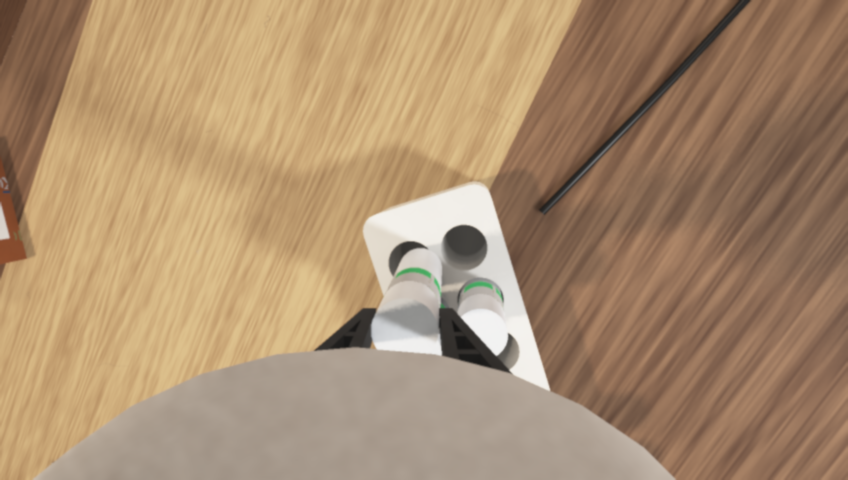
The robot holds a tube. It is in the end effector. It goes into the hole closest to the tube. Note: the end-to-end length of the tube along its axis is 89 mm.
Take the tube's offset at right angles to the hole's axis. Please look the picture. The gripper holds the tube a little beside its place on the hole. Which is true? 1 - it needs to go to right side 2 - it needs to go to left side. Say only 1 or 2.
2
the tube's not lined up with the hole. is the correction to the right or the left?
to the left
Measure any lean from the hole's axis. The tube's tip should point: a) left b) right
b
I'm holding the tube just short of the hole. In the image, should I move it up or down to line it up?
up
